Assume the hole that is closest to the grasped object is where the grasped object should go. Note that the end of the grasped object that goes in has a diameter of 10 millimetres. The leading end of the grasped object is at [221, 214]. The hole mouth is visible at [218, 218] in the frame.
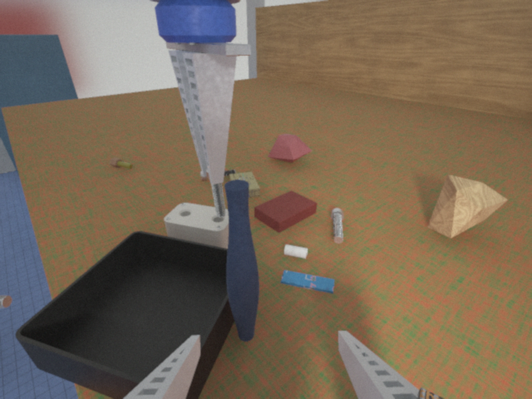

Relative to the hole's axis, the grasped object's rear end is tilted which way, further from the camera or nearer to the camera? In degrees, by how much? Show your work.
If it were straight, the grasped object would be seen about 57° from end-on
It's seen about 53° from end-on
Its rear end leans 57 - 53 = 4° nearer to the camera, so its lower end points further from the camera
Answer: Nearer, 4°

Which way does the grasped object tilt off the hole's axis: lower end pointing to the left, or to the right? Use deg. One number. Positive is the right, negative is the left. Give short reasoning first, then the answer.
Lower end at [221, 214]
30 mm back along its center line: [217, 190]
If it were straight, that would be at [218, 188]
The difference has a component of 1.3 px to the left
At about 1.04 px/mm, that's 1.3 / 1.04 = 1.2 mm
Its rear end leans asin(1.2 / 30) = 2° that way, so its lower end points to the right
Answer: 2
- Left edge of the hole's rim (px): [212, 219]
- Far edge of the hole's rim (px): [218, 215]
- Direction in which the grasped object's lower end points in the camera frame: [0.03, 0.82, 0.57]
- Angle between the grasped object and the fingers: 5°
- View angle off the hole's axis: 57°
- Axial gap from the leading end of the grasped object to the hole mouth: 5.3 mm
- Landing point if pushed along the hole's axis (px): [221, 218]
